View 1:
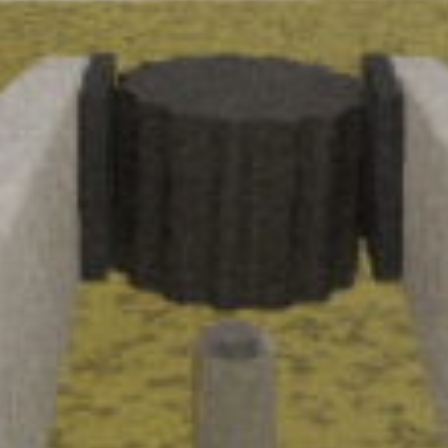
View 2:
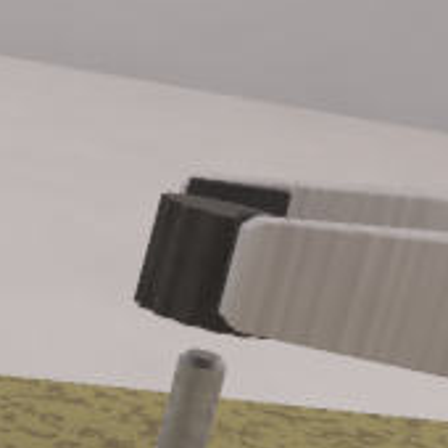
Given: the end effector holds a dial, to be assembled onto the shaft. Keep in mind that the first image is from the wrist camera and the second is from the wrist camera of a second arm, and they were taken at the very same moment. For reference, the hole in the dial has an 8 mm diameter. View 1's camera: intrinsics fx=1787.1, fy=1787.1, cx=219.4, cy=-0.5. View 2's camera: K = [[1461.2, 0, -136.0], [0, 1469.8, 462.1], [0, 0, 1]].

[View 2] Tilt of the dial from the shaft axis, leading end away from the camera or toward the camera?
toward
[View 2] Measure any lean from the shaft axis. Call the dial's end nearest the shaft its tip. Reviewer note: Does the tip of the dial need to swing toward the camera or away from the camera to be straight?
The tip needs to swing 4° away from the camera.
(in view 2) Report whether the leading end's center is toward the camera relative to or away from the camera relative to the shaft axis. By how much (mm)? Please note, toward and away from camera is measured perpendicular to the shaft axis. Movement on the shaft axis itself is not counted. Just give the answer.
0.5 mm toward
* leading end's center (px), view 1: (234, 263)
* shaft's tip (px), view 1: (234, 331)
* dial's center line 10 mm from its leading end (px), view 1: (239, 158)
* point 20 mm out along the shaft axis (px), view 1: (234, 116)
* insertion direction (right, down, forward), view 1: [0.00, 0.98, 0.18]
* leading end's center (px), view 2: (204, 317)
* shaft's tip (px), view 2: (204, 354)
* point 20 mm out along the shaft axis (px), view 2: (236, 229)
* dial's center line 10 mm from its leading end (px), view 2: (222, 254)
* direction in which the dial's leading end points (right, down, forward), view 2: [-0.20, 0.93, 0.31]
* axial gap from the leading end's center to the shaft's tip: 5.9 mm
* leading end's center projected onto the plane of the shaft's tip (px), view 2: (195, 353)
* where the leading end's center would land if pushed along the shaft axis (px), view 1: (234, 325)
